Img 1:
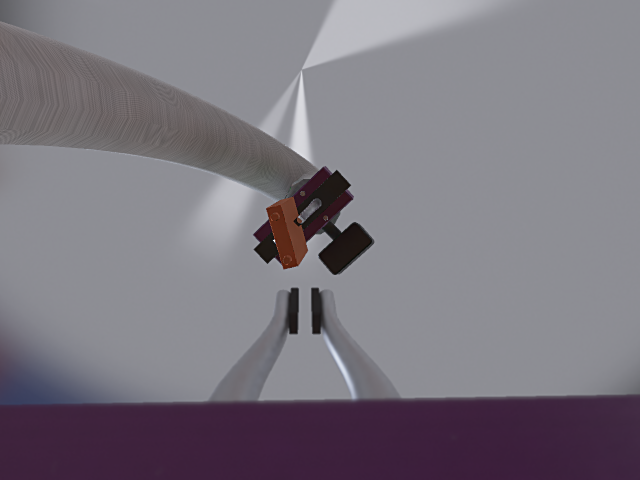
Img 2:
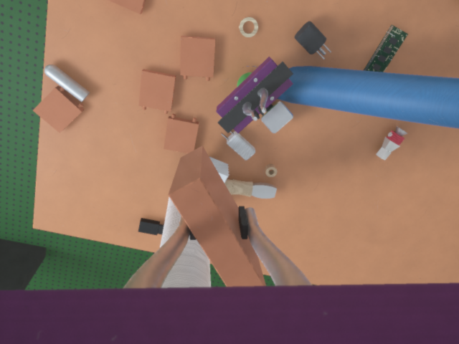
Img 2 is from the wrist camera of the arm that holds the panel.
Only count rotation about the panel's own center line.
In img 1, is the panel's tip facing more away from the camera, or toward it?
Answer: Toward
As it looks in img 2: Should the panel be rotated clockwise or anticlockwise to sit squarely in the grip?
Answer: Clockwise
